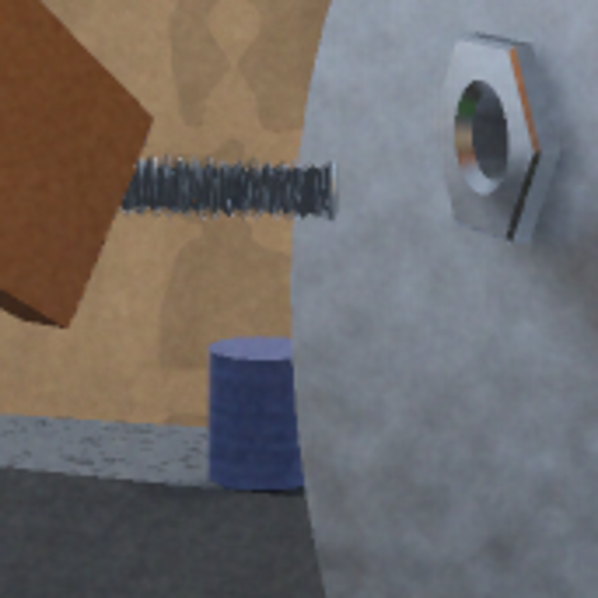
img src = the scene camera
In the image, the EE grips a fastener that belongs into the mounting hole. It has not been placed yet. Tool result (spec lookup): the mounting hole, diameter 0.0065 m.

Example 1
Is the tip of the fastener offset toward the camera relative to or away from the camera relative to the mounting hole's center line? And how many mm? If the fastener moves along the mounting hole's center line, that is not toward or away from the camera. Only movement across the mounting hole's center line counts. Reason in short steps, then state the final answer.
Tip at x=337, y=191, mounting hole at x=481, y=137
Gap along the axis ≈ 7.2 mm
Pushed straight in, it lands at x=422, y=186
Its miss has a component of 61.2 px away from the camera
Scale that way ≈ 6.18 px/mm
Offset = 61.2 / 6.18 = 9.9 mm
Answer: 9.9 mm away
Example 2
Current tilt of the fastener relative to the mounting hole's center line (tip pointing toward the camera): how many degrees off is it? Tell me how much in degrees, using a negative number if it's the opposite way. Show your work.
If it were straight, the fastener would be seen about 65° from end-on
It's seen about 91° from end-on
Its tail end leans 91 - 65 = 26° away from the camera, so its tip points toward the camera
Answer: 26
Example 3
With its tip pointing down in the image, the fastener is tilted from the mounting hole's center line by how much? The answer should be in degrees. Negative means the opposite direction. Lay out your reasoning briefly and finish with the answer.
Tip at x=337, y=191
10 mm back along its center line: x=204, y=187
If it were straight, that would be at x=214, y=199
The difference has a component of 12.0 px up in the image
At about 13.48 px/mm, that's 12.0 / 13.48 = 0.9 mm
Its tail end leans asin(0.9 / 10) = 5° that way, so its tip points down in the image
Answer: 5
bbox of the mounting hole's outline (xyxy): [460, 93, 502, 181]
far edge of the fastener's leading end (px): x=337, y=192
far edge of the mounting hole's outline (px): x=460, y=138
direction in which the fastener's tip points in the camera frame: [1.00, 0.03, -0.04]
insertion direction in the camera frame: [0.91, -0.02, 0.41]
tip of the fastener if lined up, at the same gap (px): x=392, y=142
